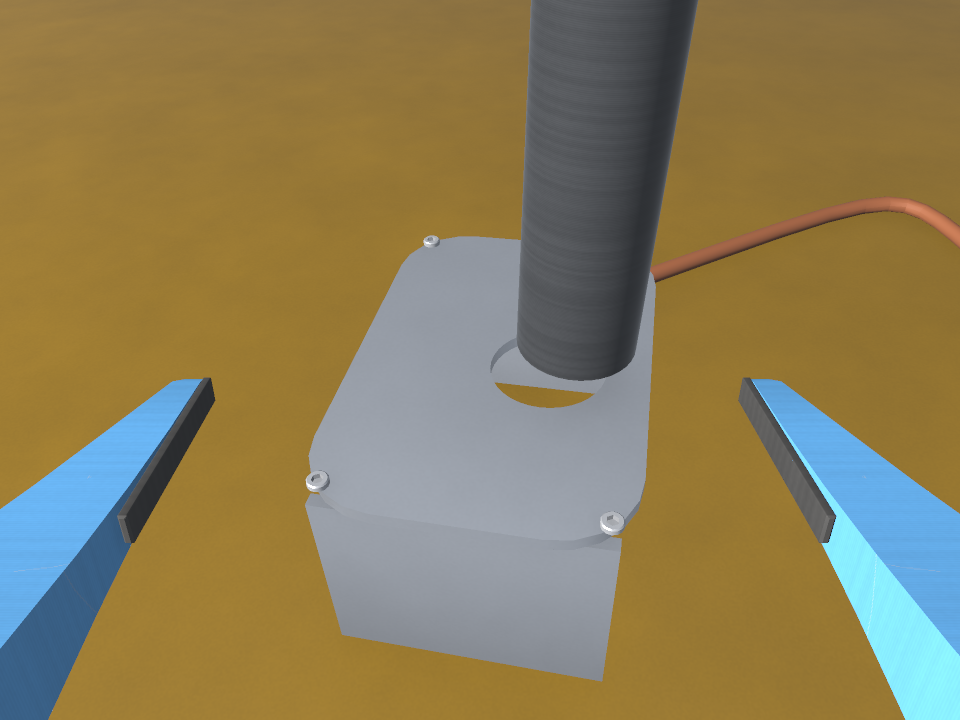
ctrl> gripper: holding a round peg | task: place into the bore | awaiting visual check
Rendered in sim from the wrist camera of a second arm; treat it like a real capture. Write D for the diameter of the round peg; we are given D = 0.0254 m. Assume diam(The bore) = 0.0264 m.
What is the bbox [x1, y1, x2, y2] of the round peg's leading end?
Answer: [516, 305, 635, 380]

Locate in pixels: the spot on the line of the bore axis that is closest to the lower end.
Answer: x=549, y=329

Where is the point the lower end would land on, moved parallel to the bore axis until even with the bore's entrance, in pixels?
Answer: x=573, y=379

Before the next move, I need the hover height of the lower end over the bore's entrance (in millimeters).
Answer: 11.0 mm

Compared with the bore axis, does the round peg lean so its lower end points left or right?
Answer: left

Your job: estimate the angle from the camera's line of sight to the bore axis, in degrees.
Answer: 49°

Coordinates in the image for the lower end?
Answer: x=576, y=340

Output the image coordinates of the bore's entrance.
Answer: x=548, y=367

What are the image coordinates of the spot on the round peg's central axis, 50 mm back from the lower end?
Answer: x=600, y=114

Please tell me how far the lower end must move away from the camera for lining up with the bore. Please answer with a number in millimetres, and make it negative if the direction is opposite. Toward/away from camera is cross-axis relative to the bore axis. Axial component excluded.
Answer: +3.5

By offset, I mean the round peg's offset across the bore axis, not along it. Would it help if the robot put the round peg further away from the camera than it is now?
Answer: Yes

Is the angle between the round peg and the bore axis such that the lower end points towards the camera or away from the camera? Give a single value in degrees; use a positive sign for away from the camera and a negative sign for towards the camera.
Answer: 0

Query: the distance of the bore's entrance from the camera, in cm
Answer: 17.4 cm
